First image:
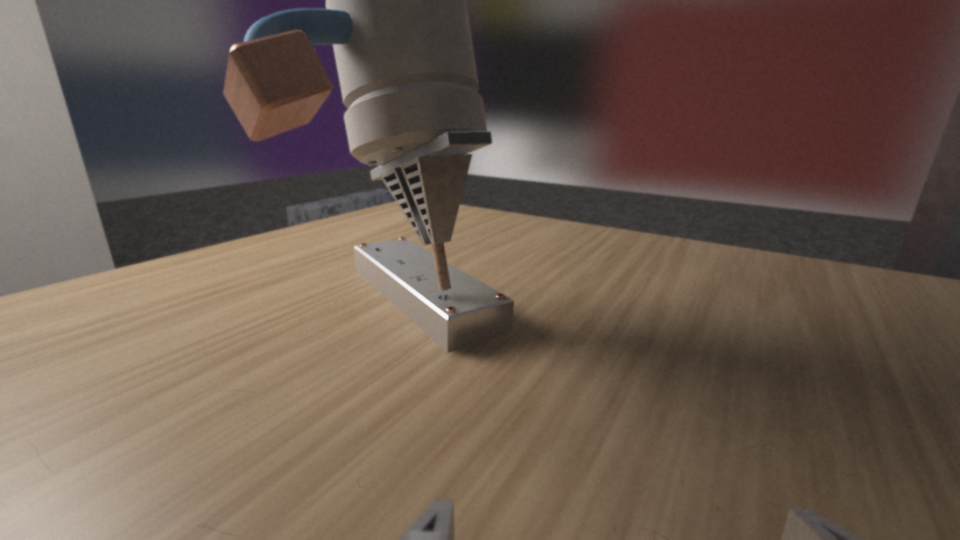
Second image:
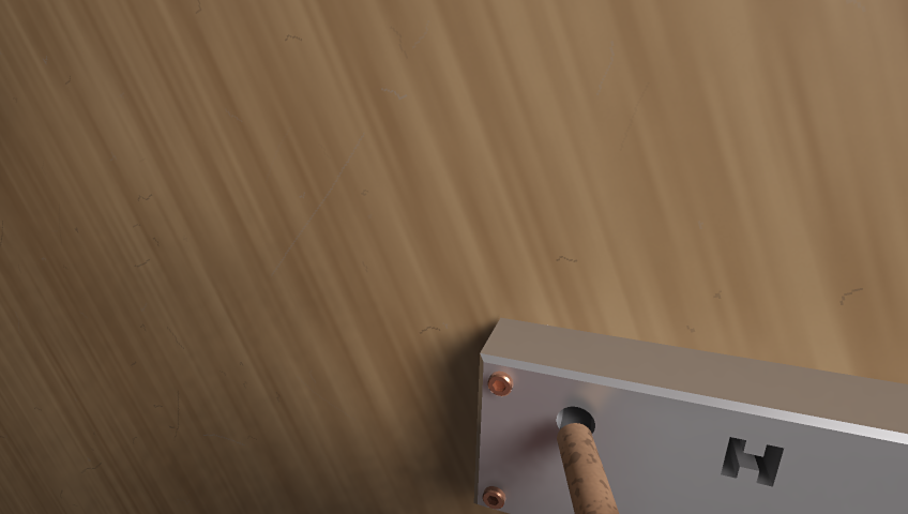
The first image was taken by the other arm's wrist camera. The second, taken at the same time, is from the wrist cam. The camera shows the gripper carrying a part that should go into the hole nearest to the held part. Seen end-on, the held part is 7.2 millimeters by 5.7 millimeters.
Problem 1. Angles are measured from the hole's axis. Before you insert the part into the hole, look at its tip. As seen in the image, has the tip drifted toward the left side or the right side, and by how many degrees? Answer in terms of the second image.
The left side, 17 degrees

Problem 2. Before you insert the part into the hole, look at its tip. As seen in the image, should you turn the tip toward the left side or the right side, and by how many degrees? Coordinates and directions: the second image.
The right side, 17 degrees
